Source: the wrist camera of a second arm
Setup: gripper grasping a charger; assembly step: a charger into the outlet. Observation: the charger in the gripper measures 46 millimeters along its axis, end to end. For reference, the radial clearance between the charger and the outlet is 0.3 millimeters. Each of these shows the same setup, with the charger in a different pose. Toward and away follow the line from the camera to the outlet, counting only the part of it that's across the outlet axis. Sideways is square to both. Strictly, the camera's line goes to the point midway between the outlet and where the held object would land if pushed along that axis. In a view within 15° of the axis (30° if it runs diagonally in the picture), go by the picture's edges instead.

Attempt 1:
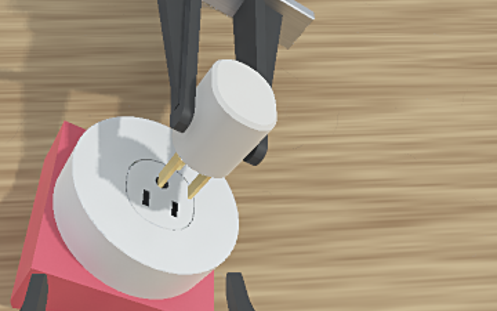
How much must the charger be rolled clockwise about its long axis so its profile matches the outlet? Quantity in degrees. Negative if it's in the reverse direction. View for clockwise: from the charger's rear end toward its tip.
0
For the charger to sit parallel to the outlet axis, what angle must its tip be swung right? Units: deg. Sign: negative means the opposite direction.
0
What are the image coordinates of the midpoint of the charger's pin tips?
[175, 177]
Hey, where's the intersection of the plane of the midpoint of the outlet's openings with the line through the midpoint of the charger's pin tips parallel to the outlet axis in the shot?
[161, 193]

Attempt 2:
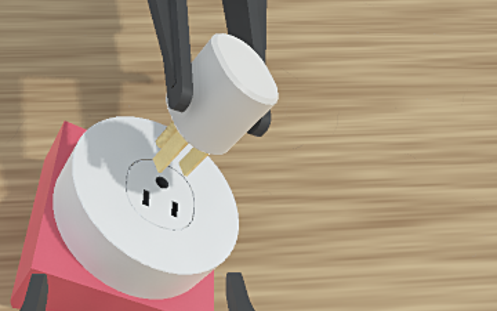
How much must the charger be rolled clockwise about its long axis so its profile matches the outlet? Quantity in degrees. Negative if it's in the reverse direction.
+24
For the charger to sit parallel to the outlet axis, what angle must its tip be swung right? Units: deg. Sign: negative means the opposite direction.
+3
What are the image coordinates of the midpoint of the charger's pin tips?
[164, 157]
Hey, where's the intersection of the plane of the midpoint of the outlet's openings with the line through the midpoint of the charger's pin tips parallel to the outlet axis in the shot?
[146, 181]

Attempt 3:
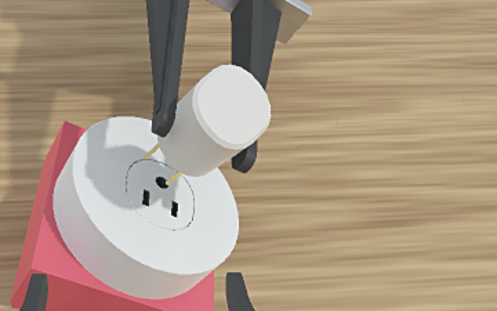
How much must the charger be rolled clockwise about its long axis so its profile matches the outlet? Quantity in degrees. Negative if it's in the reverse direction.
-32
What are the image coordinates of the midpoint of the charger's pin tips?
[168, 159]
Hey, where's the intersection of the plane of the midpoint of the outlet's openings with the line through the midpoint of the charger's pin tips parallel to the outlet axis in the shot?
[154, 177]

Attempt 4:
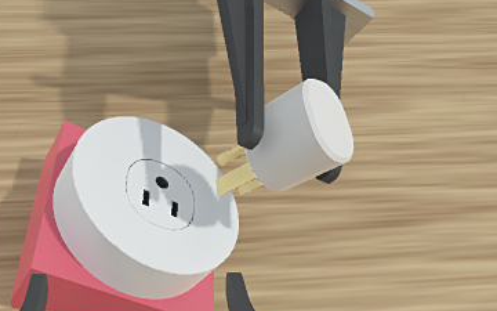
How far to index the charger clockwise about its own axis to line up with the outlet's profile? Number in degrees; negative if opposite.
+30
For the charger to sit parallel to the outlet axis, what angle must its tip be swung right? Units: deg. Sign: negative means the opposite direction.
+16
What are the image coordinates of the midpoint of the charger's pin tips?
[224, 175]
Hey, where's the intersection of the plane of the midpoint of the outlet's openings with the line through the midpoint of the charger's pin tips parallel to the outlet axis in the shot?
[197, 203]

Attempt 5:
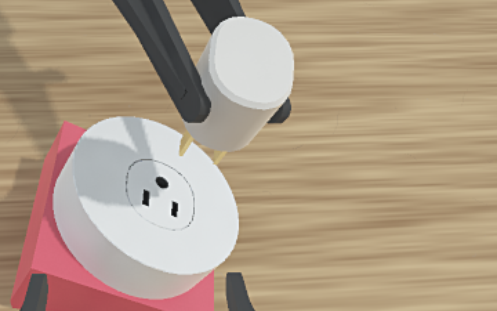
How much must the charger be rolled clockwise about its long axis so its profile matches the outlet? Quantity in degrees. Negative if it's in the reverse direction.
+2
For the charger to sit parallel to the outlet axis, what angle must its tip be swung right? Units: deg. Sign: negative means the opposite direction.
-3
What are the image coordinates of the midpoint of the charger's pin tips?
[199, 140]
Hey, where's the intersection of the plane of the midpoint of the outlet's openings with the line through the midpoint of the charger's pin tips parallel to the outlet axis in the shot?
[159, 189]

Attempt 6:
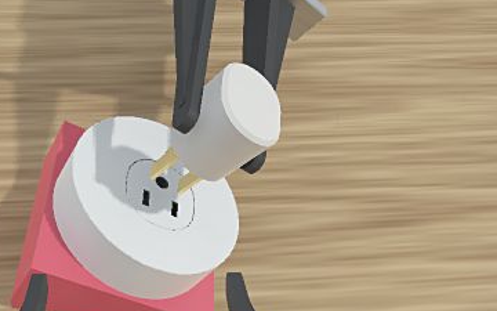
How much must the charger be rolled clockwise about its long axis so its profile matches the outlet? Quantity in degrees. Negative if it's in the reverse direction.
0
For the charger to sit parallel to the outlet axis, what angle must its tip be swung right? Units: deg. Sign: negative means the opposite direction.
+10
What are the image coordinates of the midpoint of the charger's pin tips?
[167, 169]
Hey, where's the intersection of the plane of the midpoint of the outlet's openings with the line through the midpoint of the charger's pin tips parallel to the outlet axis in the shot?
[151, 189]

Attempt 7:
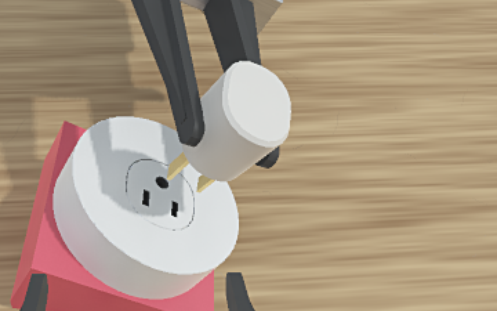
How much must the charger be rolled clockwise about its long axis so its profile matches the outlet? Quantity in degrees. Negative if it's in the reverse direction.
0
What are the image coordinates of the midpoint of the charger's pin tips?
[186, 167]
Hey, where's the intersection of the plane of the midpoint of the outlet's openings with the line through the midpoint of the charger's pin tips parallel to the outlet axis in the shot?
[165, 192]
